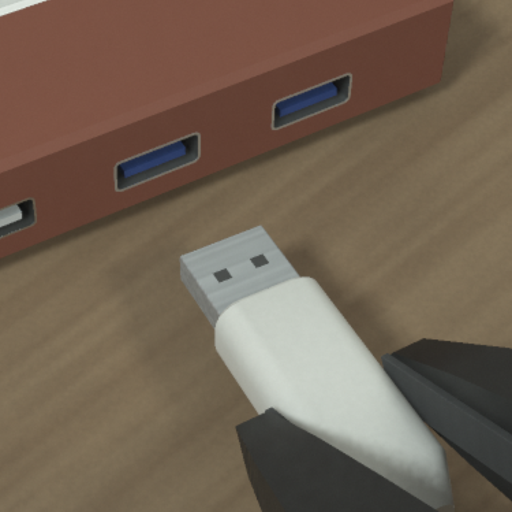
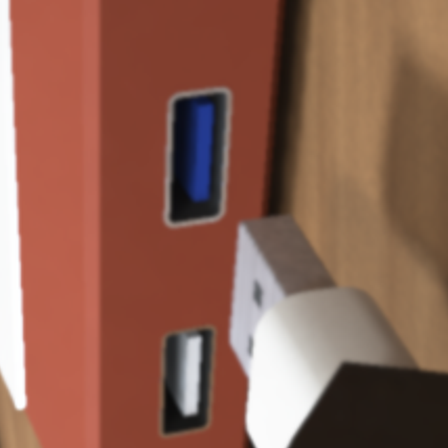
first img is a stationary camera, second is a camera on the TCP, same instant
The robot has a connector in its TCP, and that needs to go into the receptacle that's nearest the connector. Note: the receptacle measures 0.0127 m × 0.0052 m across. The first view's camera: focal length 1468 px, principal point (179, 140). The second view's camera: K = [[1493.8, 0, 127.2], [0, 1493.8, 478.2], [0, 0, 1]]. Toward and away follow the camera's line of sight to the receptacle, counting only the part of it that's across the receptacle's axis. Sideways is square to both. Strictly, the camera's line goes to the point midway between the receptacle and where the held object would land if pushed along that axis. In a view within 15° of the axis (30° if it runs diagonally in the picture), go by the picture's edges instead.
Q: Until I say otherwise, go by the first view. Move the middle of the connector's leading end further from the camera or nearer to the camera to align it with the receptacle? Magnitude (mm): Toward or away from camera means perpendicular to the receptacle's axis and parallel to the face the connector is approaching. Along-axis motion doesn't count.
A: 1.9 mm further
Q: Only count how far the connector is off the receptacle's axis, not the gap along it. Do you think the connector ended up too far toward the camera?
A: Yes
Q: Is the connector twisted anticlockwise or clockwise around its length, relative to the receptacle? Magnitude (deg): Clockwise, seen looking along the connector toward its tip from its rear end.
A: 0°
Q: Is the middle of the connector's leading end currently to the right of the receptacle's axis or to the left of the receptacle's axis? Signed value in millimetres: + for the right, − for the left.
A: -0.2
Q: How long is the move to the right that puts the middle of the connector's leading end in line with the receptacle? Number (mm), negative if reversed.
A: 0.2
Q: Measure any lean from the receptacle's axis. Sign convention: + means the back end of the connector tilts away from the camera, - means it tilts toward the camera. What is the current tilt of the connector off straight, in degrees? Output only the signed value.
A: -4
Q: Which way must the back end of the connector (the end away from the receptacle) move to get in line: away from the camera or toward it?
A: Away from the camera
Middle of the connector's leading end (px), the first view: (220, 251)
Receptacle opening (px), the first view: (157, 162)
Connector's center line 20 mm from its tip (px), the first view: (296, 358)
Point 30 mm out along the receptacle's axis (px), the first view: (267, 313)
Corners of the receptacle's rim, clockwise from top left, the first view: (116, 165), (197, 133), (197, 159), (117, 190)
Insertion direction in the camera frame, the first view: [-0.47, -0.63, 0.62]
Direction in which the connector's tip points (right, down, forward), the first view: [-0.44, -0.60, 0.67]
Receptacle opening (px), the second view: (197, 159)
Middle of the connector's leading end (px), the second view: (259, 279)
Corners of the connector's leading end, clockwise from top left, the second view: (238, 219), (292, 212), (279, 335), (228, 342)
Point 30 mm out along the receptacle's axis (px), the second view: (331, 335)
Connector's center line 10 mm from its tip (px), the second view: (300, 349)
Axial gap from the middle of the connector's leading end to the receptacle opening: 19.5 mm
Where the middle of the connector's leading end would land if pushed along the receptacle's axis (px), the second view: (179, 170)
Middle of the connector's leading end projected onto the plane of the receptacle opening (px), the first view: (151, 155)
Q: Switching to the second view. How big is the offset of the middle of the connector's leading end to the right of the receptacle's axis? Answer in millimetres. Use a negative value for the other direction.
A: -1.9
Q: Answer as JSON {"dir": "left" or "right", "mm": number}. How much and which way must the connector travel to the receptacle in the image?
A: {"dir": "right", "mm": 1.9}
